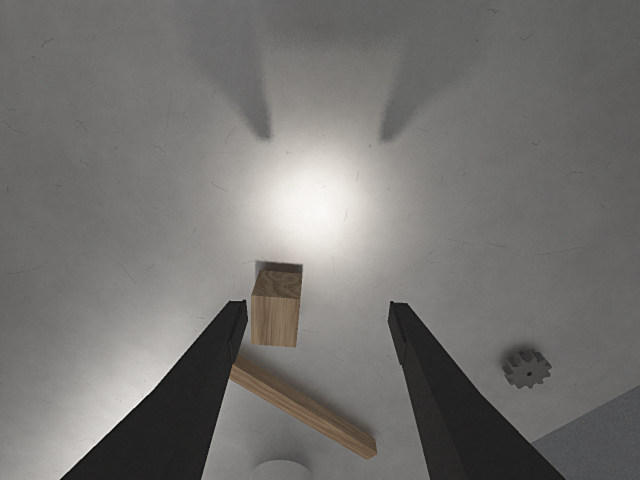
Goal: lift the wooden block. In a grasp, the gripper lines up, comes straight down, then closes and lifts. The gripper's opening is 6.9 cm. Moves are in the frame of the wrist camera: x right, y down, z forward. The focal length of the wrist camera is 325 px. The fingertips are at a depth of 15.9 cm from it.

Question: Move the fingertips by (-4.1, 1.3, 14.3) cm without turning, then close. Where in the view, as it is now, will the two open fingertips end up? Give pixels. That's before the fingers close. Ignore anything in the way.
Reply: (237, 290) and (312, 291)

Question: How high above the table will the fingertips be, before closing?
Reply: 2.6 cm

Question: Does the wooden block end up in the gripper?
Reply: Yes
